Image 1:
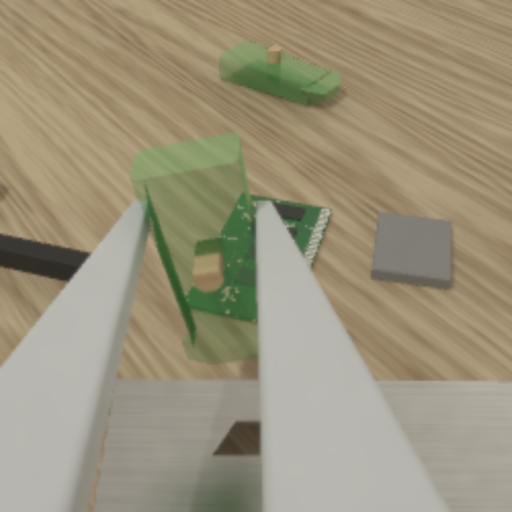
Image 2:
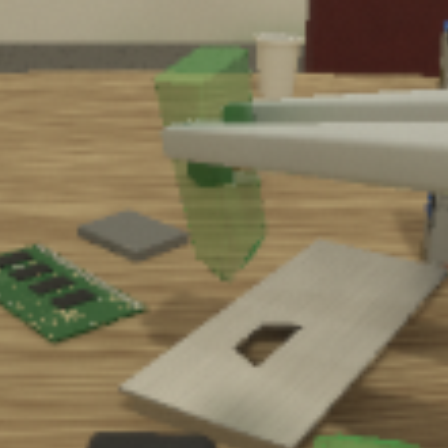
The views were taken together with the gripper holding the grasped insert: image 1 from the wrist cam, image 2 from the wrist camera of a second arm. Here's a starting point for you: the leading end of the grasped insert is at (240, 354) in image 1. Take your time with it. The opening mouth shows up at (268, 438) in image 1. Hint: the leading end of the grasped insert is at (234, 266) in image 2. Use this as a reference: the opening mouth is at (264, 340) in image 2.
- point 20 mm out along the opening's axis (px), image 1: (269, 388)
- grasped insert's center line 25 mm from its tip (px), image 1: (219, 280)
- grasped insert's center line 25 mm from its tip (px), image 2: (221, 190)
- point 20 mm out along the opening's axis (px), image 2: (266, 280)
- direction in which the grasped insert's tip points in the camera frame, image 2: [0.09, 0.88, 0.46]
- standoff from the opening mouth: 25.9 mm
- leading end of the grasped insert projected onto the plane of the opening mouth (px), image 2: (232, 345)
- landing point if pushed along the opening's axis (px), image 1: (240, 419)
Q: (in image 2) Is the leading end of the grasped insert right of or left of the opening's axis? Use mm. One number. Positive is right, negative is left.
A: -9.4
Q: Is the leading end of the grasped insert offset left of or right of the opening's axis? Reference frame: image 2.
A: left
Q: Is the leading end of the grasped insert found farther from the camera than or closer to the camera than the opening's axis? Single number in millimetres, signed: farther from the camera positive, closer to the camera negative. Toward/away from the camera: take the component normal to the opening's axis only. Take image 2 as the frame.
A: -3.8
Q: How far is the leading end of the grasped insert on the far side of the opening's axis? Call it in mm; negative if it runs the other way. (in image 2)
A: -3.8
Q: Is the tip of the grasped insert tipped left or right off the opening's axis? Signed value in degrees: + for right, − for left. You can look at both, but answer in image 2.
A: 9
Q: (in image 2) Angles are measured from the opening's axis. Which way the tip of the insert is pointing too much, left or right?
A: It points too much to the right.
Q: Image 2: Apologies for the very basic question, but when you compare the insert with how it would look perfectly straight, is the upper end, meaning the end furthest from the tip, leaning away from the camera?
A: No
